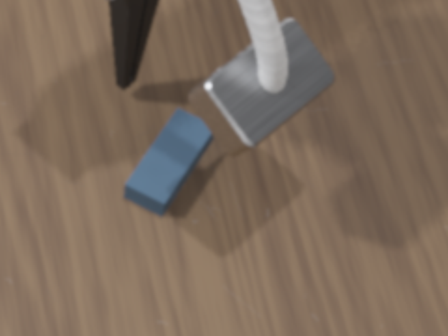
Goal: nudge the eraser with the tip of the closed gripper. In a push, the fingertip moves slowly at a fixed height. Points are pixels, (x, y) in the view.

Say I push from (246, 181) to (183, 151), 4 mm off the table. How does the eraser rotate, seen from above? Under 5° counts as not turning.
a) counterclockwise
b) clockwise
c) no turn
a
